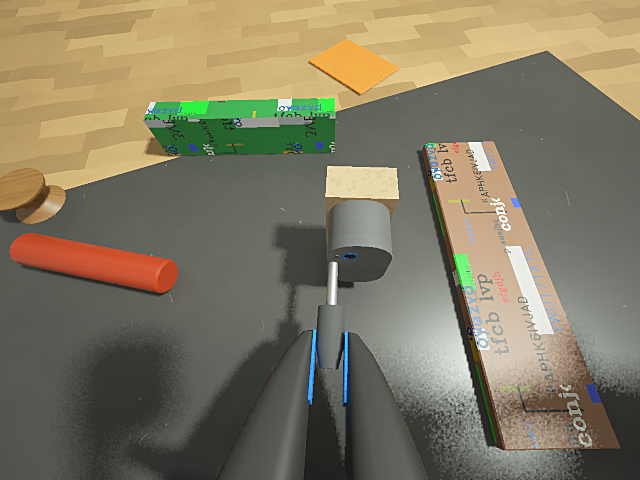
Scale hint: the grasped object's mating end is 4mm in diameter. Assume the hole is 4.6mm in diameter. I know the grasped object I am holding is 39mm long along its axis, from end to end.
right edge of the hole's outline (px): (356,256)
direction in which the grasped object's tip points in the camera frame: [0.06, -0.90, 0.44]
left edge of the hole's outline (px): (343,256)
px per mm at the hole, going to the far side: 1.0
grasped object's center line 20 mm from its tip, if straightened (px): (331,312)
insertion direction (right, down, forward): [0.06, -0.89, 0.44]
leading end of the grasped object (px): (333,262)
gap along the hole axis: 0.2 mm
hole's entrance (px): (350,256)
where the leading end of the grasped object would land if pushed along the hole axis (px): (333,262)
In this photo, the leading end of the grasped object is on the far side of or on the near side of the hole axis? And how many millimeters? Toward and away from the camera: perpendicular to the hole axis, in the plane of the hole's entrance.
6.5 mm to the far side
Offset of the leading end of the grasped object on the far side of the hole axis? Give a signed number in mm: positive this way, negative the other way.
6.5
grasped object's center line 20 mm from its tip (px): (331,312)
